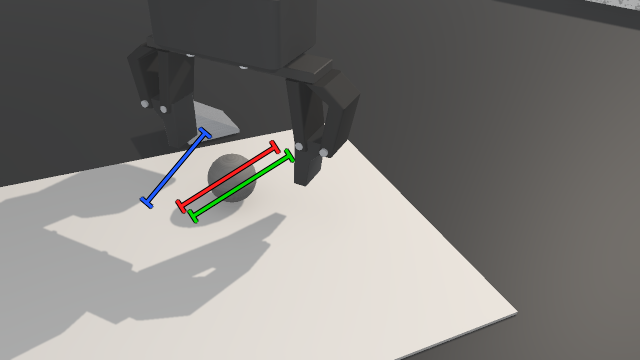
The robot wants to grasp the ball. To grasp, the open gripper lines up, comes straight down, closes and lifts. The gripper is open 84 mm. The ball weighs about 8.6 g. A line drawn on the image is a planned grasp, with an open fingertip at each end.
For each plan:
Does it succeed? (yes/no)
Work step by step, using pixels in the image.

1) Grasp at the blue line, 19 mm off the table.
Open fingertips: (146, 202) and (205, 132)
Way in: clear.
Between the pads: nothing. They close 11 mm to the side of it.
Answer: no
